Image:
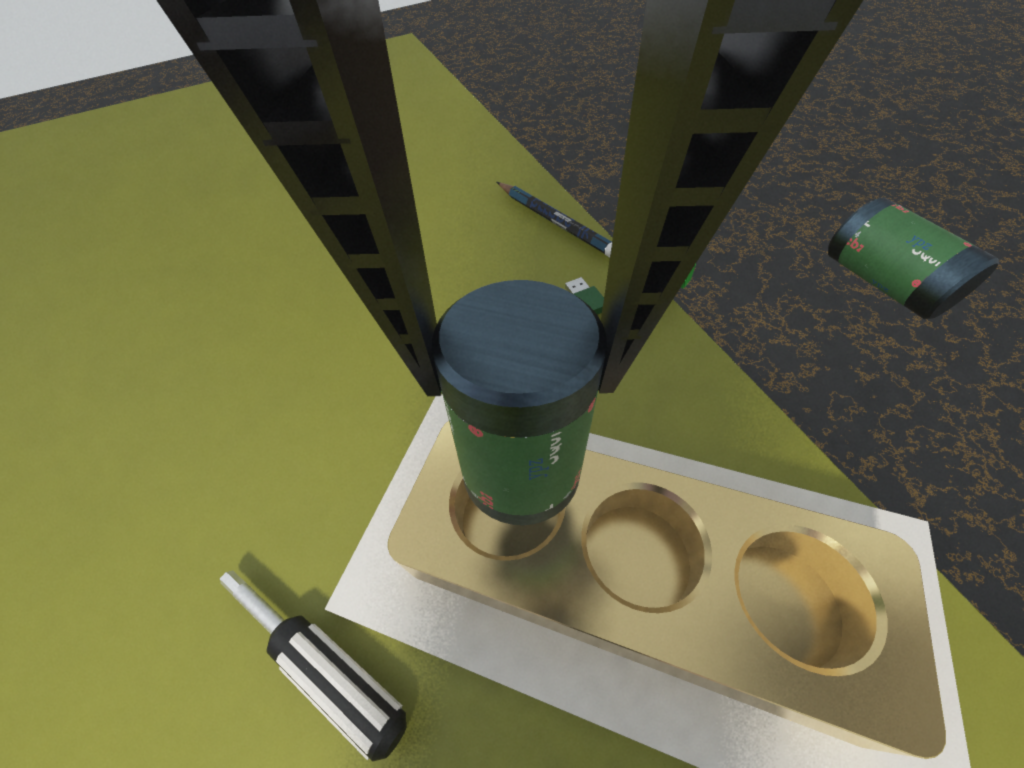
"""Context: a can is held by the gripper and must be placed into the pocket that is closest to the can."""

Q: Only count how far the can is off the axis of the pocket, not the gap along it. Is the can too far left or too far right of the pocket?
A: right

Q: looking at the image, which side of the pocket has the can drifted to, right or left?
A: right

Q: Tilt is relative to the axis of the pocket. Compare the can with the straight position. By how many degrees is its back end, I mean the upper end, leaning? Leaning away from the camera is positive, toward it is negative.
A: +3°

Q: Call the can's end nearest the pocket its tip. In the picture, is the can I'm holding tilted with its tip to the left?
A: Yes

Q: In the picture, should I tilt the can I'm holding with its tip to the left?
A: No

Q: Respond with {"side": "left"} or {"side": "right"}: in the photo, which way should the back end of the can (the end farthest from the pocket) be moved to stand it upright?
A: {"side": "left"}

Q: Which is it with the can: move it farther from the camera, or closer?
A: Move it farther from the camera, 1.5 mm.
